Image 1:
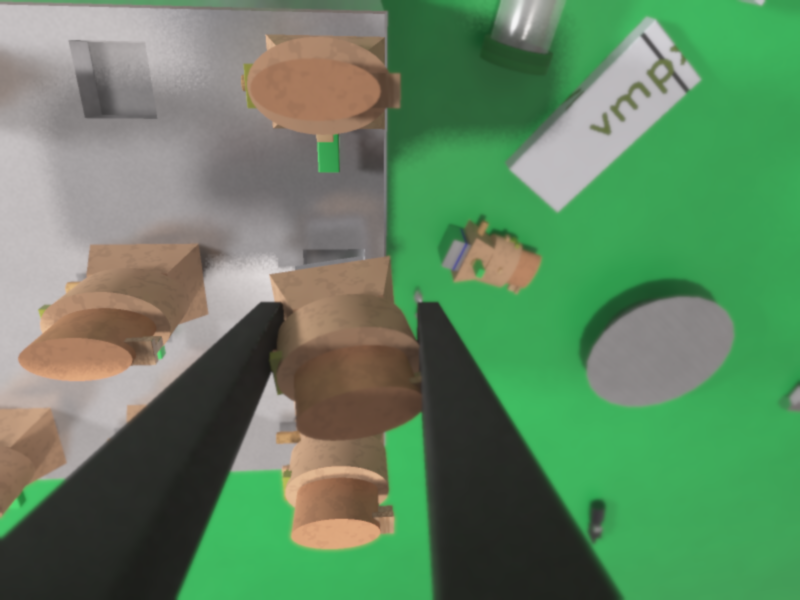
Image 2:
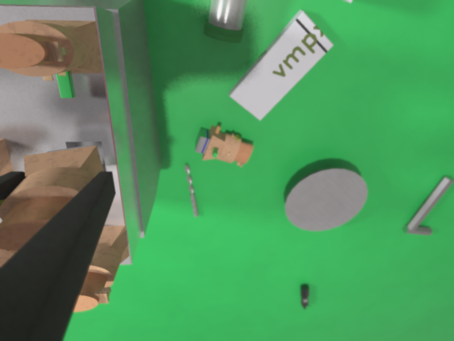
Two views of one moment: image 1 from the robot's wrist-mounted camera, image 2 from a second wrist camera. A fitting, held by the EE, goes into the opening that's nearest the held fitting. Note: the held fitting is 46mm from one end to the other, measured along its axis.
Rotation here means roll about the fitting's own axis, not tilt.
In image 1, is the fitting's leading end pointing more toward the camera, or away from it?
Away

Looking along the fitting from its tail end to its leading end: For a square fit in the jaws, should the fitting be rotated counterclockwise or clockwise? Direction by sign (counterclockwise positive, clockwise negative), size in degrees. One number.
-4.8
